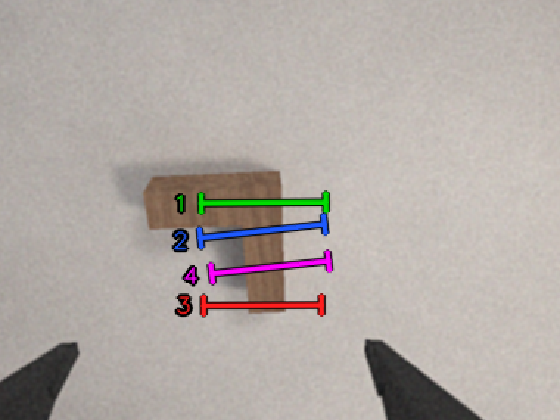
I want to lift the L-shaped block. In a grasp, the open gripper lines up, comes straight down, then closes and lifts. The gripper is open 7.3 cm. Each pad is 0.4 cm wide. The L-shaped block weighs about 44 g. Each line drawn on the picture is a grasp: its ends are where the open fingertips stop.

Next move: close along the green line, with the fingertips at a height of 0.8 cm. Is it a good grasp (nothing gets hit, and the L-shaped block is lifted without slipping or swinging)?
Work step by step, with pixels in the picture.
Open fingertips: (201, 203) and (325, 202)
Way in: a finger hits the L-shaped block at (198, 217).
Answer: No
